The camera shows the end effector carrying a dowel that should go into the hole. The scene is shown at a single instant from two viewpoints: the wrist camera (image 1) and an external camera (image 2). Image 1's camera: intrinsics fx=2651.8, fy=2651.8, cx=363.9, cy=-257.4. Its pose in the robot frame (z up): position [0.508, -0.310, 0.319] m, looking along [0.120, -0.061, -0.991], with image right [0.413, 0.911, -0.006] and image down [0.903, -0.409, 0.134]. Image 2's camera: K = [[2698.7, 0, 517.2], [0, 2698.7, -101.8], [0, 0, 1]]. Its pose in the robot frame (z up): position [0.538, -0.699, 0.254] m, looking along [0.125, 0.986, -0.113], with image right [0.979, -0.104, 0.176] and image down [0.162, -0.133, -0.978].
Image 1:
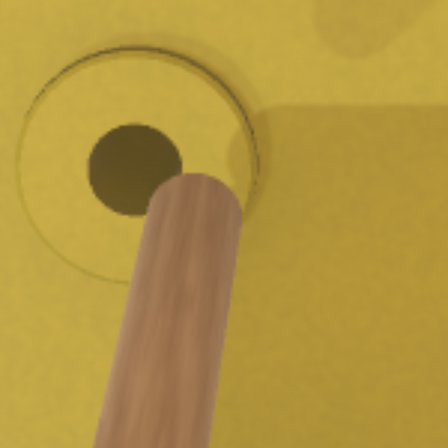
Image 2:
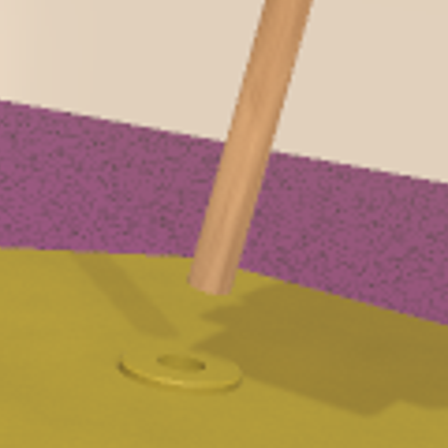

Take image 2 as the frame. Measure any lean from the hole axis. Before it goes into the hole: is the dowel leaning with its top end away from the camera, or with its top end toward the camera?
toward
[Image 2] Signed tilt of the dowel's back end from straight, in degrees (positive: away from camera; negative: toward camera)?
-3°
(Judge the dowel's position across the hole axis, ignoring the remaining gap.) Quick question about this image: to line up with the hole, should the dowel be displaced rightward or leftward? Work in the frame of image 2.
It should be displaced leftward.
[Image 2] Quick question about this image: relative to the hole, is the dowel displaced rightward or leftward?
It's displaced rightward.
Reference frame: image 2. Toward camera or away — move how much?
4 mm toward the camera.
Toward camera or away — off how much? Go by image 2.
4 mm away from the camera.
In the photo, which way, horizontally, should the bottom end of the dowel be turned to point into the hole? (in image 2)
Right
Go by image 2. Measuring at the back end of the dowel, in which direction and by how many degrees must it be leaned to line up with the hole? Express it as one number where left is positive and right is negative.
+6°
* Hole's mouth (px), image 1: (135, 170)
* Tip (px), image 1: (194, 217)
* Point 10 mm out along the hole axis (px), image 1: (120, 216)
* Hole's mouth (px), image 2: (181, 363)
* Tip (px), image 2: (209, 285)
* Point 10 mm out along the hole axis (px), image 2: (193, 291)
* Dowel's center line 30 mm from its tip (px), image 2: (267, 76)
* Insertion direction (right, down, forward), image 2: [-0.18, 0.98, 0.11]
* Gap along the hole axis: 10 mm
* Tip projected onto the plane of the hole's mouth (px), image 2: (197, 355)
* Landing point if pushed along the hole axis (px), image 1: (204, 171)
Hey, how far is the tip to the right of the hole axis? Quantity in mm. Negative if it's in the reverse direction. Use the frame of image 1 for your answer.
5
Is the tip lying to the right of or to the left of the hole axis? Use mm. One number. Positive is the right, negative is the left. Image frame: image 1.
5
